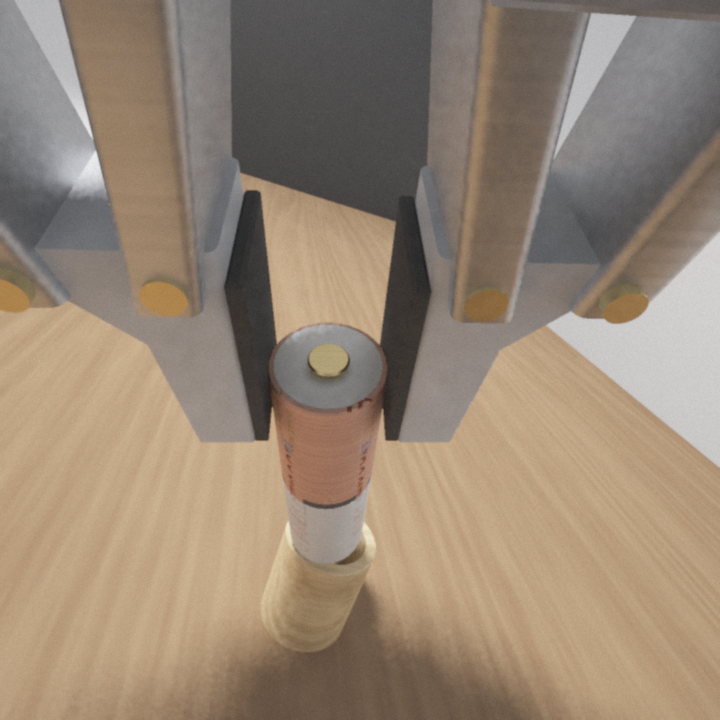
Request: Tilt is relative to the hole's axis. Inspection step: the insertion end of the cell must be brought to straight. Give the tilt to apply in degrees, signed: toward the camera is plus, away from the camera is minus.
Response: 28°
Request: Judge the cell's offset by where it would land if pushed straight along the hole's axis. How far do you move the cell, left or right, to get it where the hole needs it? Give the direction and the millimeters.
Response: 2.2 mm right
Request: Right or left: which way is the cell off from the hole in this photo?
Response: It's off to the left.
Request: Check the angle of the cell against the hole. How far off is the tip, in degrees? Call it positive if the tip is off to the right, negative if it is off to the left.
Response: +7°
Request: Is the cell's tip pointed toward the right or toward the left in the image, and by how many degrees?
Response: Toward the right, 7°
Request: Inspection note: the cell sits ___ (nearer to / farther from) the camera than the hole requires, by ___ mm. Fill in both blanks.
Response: Nearer to, 4.8 mm
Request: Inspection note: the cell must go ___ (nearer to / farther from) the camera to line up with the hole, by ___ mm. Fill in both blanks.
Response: Farther from, 4.8 mm
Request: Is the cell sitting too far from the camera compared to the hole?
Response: No
